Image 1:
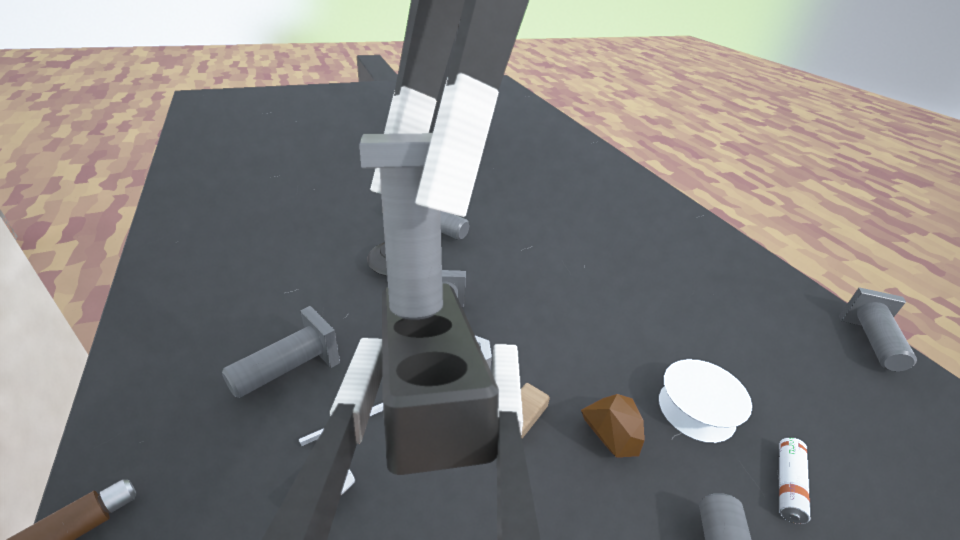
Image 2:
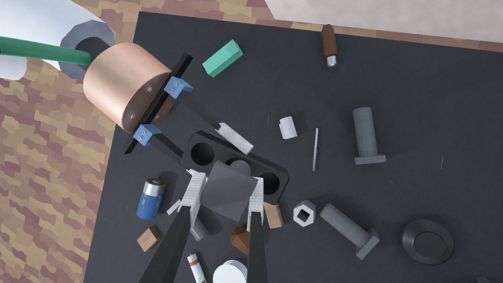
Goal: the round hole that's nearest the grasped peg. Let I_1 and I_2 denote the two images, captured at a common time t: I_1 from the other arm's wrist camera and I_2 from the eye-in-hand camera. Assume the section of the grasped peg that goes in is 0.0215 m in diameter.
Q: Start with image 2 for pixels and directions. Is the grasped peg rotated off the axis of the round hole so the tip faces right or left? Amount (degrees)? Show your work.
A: Tip at x=240, y=170
50 mm back along its center line: x=231, y=185
If it were straight, that would be at x=235, y=188
The difference has a component of 4.6 px left
At about 1.29 px/mm, that's 4.6 / 1.29 = 3.6 mm
Its tail end leans asin(3.6 / 50) = 4° that way, so its tip points right
Answer: right, 4°

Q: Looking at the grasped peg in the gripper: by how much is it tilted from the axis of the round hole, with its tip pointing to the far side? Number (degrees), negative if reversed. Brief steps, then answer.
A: If it were straight, the grasped peg would be seen about 17° from end-on
It's seen about 15° from end-on
Its tail end leans 17 - 15 = 2° to the near side, so its tip points to the far side
Answer: 2
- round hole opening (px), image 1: x=423, y=325
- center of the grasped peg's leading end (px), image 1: x=416, y=309
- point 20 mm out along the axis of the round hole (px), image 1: x=421, y=278
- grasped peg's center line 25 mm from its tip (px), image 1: x=413, y=251
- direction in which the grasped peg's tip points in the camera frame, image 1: [0.00, 0.93, 0.36]
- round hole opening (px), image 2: x=235, y=169
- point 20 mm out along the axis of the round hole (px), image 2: x=233, y=174
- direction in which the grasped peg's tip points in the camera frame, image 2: [0.09, -0.12, 0.99]
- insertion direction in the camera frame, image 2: [0.03, -0.16, 0.99]
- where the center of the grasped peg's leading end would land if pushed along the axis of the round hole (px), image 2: x=240, y=169
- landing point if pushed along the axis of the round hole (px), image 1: x=417, y=321
